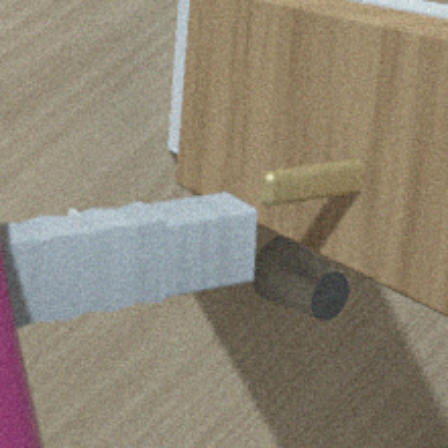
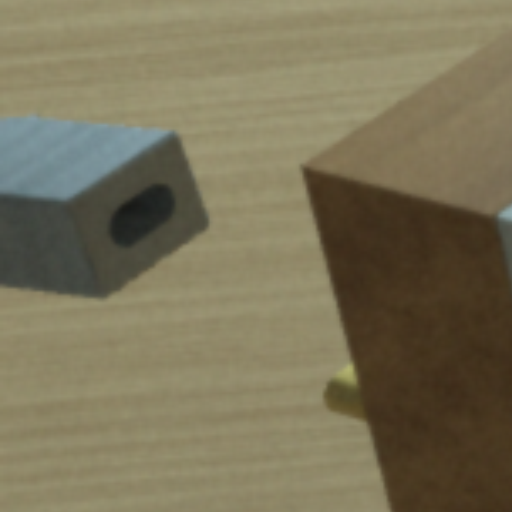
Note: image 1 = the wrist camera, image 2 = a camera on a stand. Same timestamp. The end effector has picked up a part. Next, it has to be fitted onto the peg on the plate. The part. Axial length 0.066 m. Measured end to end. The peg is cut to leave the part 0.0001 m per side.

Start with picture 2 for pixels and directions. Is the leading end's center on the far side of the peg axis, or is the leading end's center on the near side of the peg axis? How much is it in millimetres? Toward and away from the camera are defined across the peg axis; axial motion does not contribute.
Near side, 8.2 mm

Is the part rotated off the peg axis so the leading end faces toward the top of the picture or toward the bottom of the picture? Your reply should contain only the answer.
Up

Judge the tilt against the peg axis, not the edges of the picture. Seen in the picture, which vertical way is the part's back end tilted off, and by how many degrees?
Down, 6°

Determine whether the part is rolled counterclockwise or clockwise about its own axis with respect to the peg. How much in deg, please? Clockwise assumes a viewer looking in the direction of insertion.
0 deg

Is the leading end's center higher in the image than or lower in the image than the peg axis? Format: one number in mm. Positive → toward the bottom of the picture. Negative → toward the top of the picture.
-6.6

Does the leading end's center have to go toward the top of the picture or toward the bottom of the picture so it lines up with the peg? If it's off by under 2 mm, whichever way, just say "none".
Down

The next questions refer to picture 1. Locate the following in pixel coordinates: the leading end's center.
(240, 235)

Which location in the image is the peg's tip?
(263, 189)

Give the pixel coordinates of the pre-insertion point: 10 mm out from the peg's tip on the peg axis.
(212, 197)

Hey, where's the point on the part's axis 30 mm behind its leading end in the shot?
(42, 269)

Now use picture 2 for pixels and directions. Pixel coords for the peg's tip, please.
(347, 378)

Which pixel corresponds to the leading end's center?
(142, 214)

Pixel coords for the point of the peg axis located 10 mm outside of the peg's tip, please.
(237, 346)

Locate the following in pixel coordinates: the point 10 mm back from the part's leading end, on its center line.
(36, 203)

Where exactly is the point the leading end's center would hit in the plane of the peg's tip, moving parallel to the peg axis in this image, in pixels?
(293, 256)

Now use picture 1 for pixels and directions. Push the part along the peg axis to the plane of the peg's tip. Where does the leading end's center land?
(313, 223)
